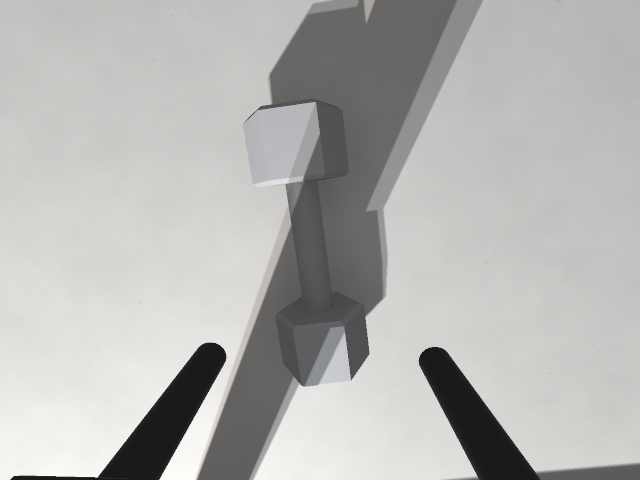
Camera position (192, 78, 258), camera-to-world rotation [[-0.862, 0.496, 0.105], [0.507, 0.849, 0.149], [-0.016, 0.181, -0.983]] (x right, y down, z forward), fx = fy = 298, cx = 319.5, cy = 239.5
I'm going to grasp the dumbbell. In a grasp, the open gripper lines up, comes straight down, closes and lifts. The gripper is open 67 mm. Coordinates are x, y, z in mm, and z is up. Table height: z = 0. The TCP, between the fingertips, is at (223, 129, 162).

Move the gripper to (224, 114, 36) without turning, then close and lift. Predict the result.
It slips out of the fingers as they lift.
